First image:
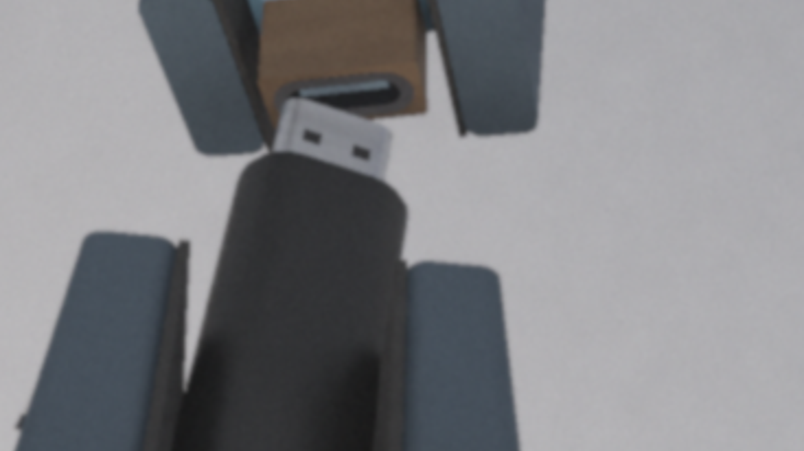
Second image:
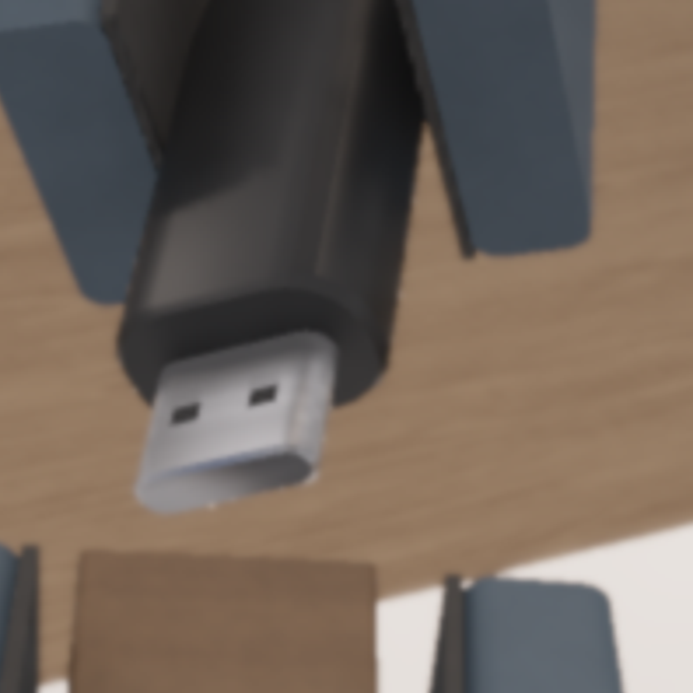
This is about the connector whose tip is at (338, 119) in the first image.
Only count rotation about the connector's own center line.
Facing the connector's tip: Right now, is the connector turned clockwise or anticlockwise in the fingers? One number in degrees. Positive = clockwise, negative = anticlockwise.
-14
